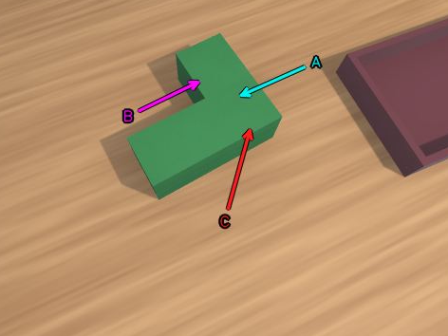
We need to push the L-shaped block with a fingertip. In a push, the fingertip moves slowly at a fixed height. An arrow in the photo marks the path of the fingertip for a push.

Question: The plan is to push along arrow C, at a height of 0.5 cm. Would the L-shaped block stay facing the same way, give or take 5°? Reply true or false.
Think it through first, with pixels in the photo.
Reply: The push goes from (228, 208) to (249, 130).
In the photo, it goes mostly up.
The center of mass is at (207, 118). Projected to the push's height, it's at (207, 124).
The push's line passes right of the center of mass.
Pushing up, right of the center of mass, turns it counterclockwise.
Answer: false
